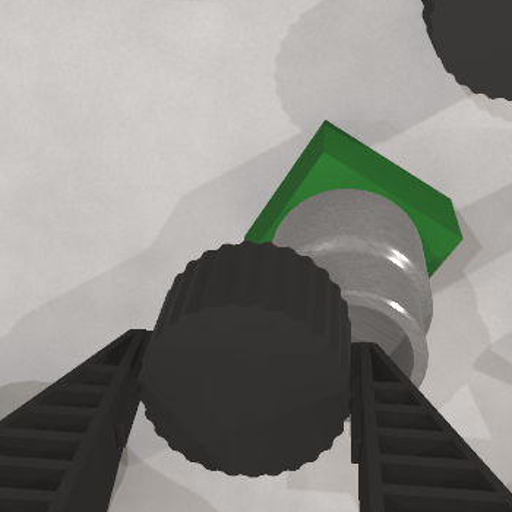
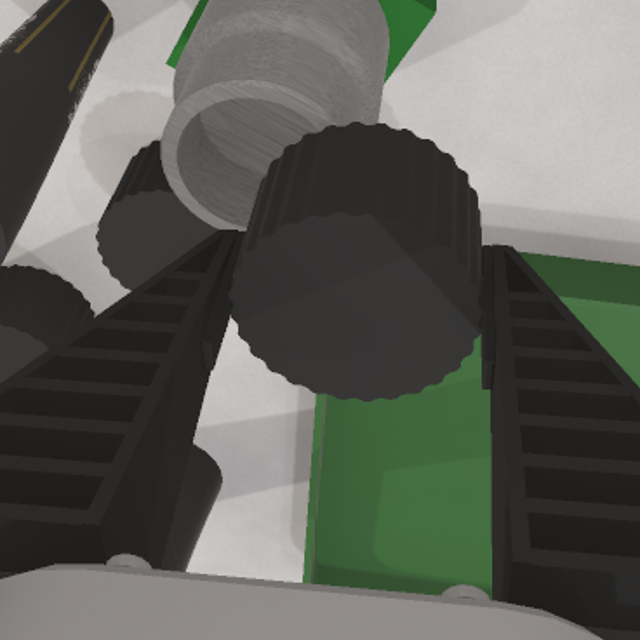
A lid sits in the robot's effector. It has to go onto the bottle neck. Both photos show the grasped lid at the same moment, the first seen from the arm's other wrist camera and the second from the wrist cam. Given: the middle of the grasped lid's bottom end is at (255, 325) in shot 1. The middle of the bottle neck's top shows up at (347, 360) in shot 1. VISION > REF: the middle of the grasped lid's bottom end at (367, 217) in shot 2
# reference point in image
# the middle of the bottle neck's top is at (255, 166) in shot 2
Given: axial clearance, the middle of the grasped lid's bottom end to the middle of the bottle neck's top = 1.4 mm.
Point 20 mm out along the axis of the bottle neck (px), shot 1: (348, 417)
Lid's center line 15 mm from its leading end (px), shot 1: (248, 365)
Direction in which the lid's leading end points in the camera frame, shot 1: [0.12, -0.48, 0.87]
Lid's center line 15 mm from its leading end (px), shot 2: (360, 271)
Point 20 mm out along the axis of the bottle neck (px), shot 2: (232, 237)
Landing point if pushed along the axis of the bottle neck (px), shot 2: (368, 212)
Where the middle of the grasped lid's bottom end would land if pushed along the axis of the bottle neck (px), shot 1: (256, 321)
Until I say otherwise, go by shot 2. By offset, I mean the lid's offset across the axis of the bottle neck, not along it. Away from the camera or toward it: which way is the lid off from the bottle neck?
away
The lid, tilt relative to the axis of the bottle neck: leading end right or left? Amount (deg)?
0.2 deg left
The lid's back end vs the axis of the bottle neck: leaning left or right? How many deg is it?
0.2 deg right
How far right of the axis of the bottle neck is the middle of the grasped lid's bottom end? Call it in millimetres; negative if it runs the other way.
21.6
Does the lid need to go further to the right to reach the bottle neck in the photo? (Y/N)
N
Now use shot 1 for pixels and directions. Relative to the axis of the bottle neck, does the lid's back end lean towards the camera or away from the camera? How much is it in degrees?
0.3 deg away
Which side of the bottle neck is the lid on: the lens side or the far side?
the lens side
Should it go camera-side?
No.
